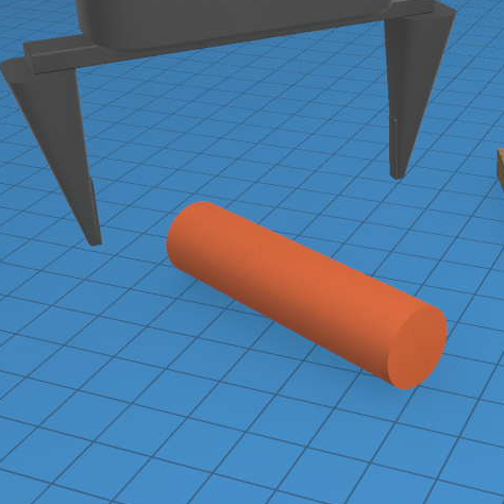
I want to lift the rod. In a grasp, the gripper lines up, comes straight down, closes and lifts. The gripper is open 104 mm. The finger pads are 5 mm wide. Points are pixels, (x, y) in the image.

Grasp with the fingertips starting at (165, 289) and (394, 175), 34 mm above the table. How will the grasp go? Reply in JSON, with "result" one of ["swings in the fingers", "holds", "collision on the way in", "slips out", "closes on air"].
{"result": "closes on air"}
